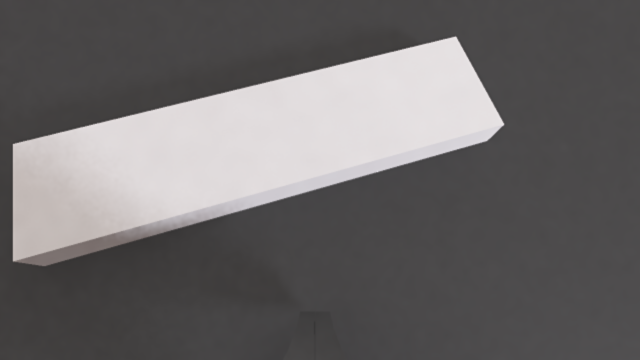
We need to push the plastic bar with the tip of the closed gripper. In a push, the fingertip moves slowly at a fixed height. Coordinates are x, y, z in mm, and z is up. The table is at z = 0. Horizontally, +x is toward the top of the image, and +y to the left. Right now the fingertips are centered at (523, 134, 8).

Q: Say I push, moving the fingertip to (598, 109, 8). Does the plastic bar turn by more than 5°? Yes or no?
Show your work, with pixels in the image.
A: The push goes from (315, 319) to (379, 120).
In the image, it goes mostly up.
The center of mass is at (266, 142).
The push's line passes right of the center of mass.
Pushing up, right of the center of mass, turns it counterclockwise.
Answer: Yes

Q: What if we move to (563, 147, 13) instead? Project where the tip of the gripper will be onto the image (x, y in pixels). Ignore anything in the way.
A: (279, 199)
